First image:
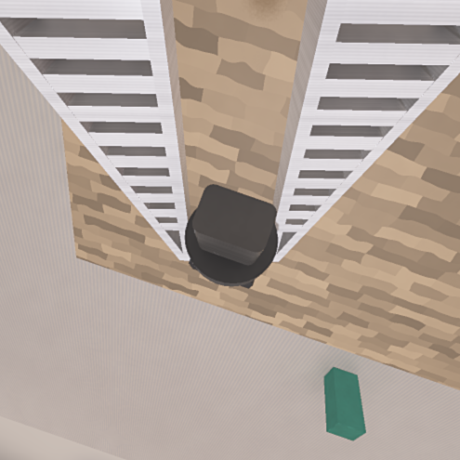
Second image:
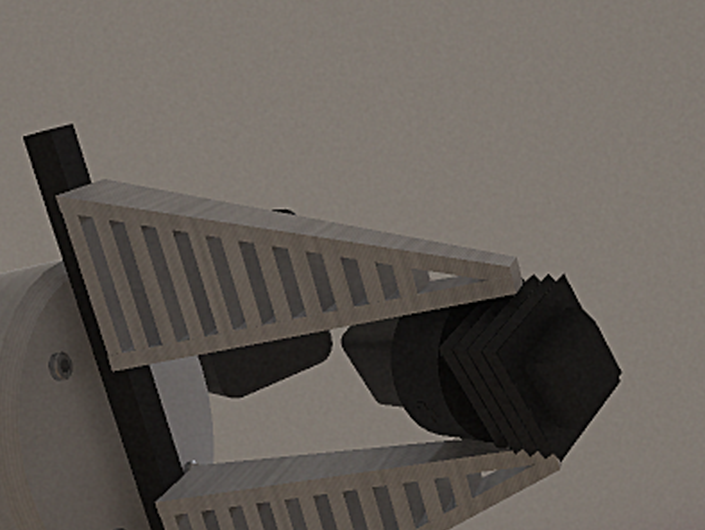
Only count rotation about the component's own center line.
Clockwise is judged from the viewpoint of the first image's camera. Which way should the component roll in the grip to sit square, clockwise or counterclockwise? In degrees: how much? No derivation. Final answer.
19 degrees counterclockwise
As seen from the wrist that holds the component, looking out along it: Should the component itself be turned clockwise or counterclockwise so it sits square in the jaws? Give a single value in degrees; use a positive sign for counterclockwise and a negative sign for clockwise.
19
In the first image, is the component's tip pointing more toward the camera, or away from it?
away
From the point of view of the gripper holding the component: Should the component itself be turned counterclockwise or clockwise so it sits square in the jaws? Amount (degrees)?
19 degrees counterclockwise
